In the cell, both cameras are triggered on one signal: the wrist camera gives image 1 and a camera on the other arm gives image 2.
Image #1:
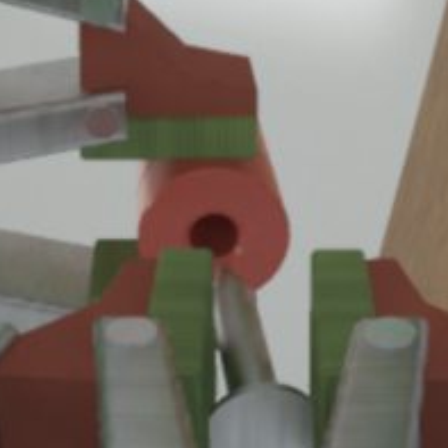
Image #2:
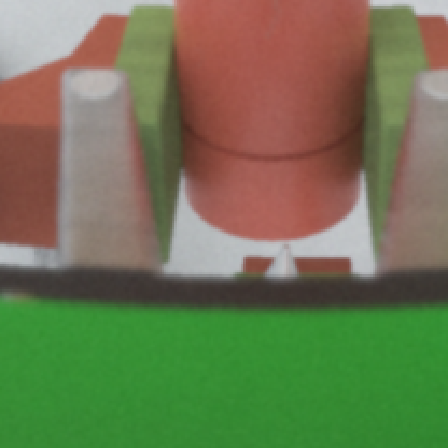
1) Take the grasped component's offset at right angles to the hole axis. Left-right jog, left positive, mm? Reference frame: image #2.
2 mm

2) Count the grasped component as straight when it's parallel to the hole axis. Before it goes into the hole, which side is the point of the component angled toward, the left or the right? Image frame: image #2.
It's angled toward the right.

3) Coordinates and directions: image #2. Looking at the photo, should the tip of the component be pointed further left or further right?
It should be pointed further left.

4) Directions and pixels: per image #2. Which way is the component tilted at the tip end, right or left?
Right
